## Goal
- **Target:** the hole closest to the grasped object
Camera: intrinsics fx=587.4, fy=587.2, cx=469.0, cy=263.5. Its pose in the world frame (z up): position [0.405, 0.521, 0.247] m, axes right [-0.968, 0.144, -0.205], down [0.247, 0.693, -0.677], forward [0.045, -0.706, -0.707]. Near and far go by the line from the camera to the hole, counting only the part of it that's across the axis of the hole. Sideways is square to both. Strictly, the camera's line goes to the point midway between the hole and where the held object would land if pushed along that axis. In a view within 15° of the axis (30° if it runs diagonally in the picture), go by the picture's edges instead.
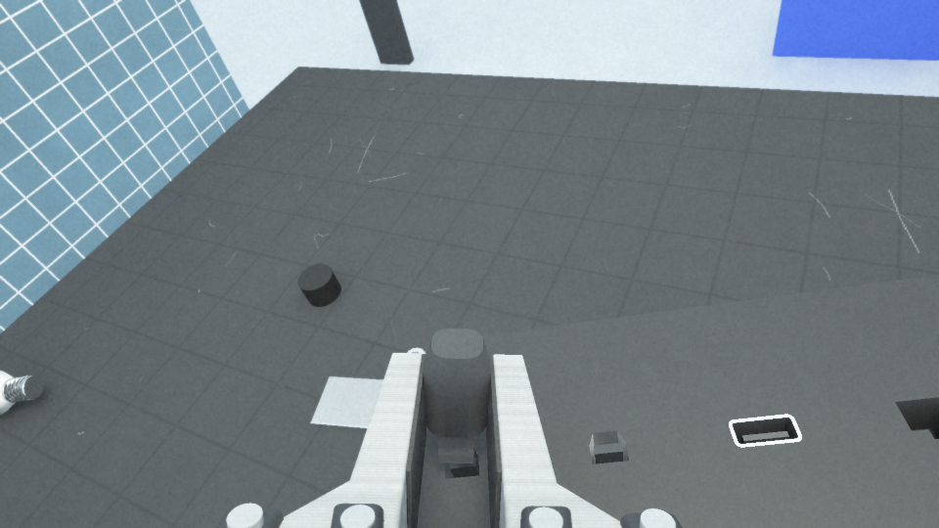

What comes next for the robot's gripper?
Tilt the grasped object's tail end 14.9° left, pivoting on its tip. Then slide it straight in.

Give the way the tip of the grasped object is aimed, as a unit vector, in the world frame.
[0.24, 0.09, -0.97]

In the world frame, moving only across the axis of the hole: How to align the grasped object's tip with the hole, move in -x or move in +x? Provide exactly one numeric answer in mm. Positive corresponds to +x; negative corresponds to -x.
0.0

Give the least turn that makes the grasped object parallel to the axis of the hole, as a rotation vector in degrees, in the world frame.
[-5, 14, 0]
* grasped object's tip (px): (456, 449)
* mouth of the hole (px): (462, 461)
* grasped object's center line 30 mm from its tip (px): (457, 363)
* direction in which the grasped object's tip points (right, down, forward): [-0.02, 0.78, 0.63]
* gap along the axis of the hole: 6.5 mm
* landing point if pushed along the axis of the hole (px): (462, 462)
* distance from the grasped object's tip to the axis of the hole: 0.1 mm
